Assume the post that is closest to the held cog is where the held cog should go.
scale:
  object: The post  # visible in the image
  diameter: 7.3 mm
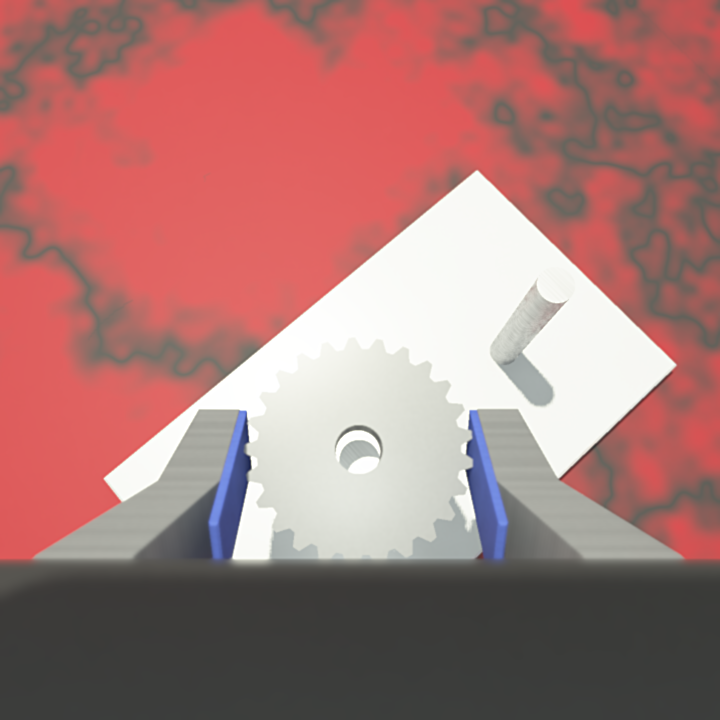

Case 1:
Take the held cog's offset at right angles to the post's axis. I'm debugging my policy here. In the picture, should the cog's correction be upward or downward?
Downward
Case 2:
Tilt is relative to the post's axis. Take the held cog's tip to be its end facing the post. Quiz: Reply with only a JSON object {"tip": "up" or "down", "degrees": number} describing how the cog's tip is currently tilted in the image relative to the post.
{"tip": "up", "degrees": 3.7}
